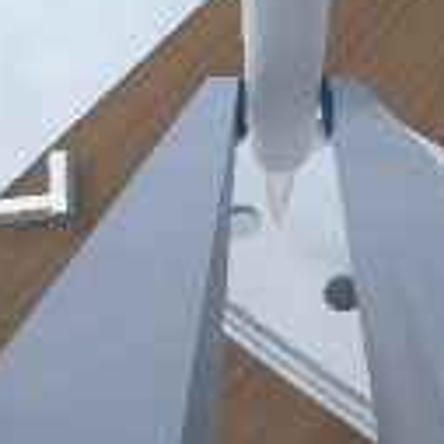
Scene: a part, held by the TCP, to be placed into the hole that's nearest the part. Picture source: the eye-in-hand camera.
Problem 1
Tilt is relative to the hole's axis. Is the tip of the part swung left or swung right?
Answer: It's swung left.

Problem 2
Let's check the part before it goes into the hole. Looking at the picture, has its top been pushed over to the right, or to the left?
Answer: Right

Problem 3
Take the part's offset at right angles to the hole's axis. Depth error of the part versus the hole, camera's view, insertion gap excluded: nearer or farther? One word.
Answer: nearer

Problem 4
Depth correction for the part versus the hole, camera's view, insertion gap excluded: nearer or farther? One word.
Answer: farther

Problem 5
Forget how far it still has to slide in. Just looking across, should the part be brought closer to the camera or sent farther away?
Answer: farther away

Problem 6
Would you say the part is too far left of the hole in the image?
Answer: No

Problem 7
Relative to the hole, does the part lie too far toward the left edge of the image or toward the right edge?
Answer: It lies too far toward the right edge.

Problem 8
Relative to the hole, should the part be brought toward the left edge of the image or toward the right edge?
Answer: It should be brought toward the left edge.

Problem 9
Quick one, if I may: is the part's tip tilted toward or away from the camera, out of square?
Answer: Away
